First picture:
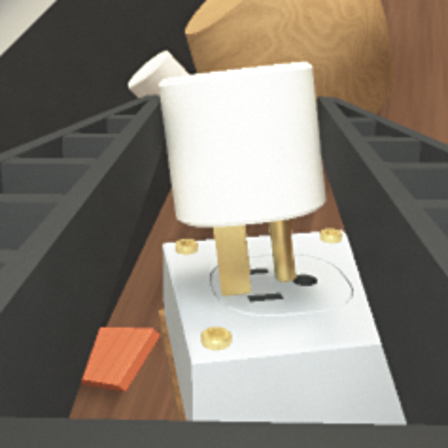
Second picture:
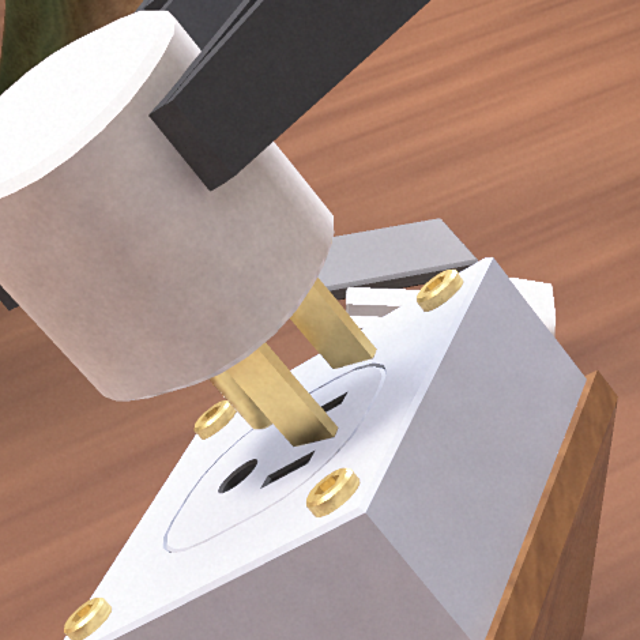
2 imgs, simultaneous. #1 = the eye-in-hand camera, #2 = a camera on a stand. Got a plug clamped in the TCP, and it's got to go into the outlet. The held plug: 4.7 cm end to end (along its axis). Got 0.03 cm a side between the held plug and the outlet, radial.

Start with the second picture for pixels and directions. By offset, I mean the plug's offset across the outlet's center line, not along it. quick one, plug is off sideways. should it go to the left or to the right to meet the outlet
to the left
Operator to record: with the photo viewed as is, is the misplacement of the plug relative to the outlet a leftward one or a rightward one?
Rightward
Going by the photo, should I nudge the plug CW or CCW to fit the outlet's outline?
Nudge it 12° CCW.
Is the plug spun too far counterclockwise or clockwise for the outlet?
Clockwise
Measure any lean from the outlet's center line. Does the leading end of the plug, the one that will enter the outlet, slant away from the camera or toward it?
away
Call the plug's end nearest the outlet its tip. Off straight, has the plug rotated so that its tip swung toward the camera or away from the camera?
Away from the camera
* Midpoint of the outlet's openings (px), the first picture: (280, 282)
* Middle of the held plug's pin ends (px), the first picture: (260, 282)
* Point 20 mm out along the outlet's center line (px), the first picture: (282, 200)
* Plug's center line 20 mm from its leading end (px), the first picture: (249, 195)
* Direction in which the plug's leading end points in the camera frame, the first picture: [0.12, 0.99, 0.11]
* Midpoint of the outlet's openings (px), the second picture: (273, 456)
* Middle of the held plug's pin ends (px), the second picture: (305, 408)
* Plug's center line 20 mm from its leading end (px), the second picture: (201, 288)
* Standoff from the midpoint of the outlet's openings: 2.2 mm
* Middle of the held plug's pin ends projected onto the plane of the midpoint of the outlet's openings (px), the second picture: (316, 422)
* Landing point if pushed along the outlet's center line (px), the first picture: (259, 291)
